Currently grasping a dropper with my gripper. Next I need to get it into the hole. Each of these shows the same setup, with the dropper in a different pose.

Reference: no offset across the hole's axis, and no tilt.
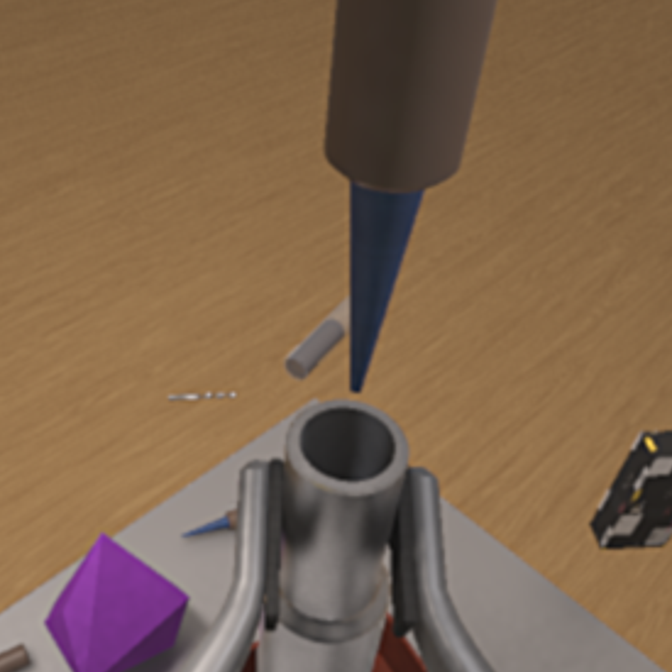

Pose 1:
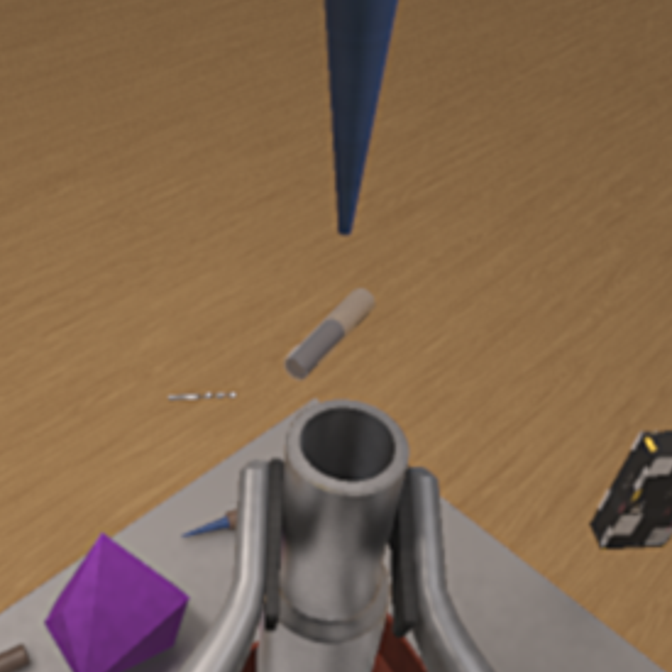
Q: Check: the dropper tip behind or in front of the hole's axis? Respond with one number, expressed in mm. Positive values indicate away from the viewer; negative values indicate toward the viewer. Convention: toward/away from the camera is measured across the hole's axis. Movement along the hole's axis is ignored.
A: 5.9
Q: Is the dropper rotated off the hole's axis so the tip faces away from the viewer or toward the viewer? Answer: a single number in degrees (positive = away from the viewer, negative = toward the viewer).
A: 1
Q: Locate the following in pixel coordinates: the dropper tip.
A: [344, 231]

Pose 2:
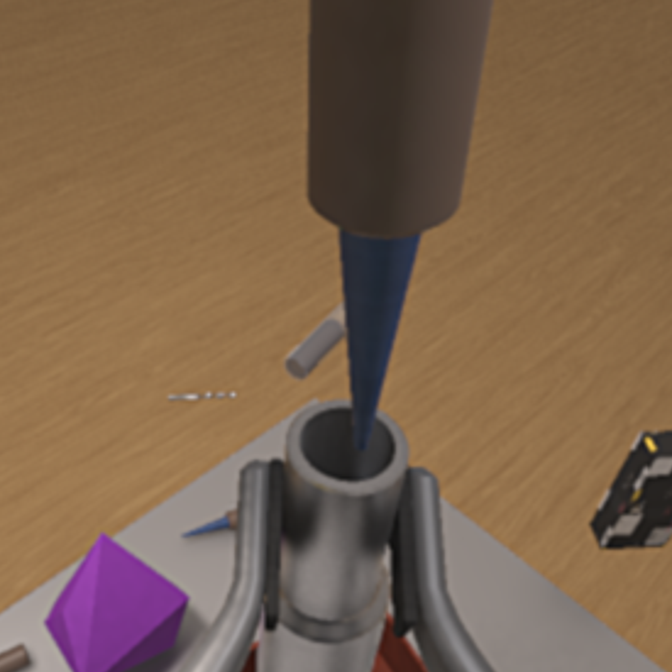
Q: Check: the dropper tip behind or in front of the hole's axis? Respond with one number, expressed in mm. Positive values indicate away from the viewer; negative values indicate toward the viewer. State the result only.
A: -10.0
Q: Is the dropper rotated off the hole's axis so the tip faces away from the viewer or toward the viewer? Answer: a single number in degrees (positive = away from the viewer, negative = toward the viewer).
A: -1
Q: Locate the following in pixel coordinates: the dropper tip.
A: [361, 445]

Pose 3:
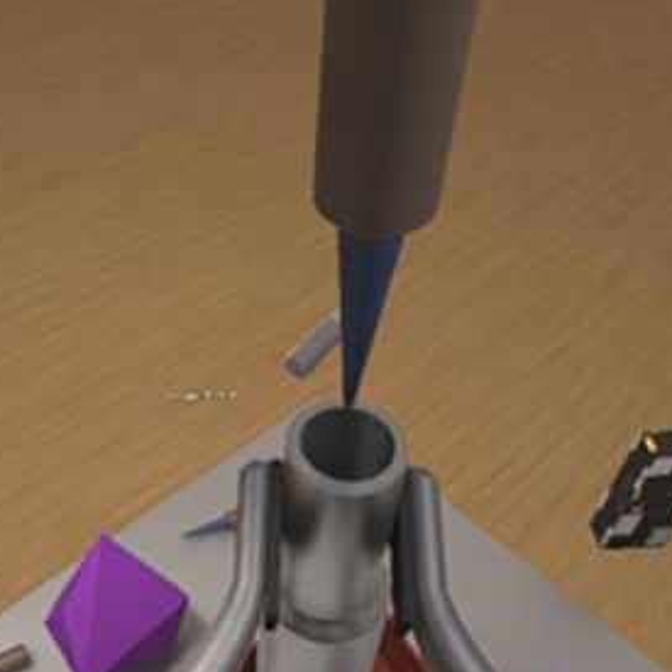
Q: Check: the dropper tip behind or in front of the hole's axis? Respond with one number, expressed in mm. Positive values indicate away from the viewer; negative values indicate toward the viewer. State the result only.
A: 3.9
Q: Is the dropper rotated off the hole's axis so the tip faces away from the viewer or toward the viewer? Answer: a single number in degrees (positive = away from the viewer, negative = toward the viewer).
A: 2
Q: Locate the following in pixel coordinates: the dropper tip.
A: [348, 402]

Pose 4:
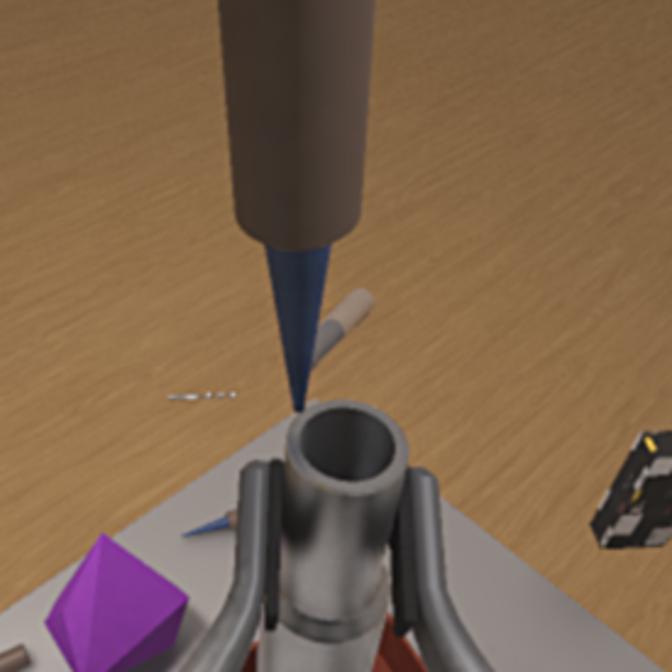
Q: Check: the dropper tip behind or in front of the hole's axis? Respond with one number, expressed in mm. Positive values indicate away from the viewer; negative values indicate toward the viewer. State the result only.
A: 1.9
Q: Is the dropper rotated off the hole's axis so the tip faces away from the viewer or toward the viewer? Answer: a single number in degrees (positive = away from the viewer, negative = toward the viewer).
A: 4
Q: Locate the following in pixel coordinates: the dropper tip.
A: [298, 408]

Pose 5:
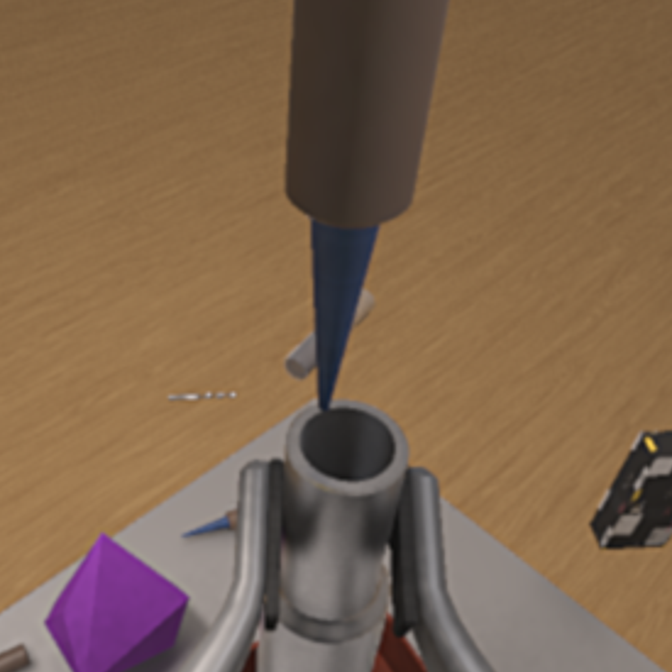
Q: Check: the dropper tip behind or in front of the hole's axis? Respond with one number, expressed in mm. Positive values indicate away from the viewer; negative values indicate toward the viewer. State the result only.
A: 1.0
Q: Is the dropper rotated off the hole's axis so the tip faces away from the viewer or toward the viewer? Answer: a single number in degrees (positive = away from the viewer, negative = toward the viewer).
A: 0
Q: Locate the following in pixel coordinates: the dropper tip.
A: [323, 406]
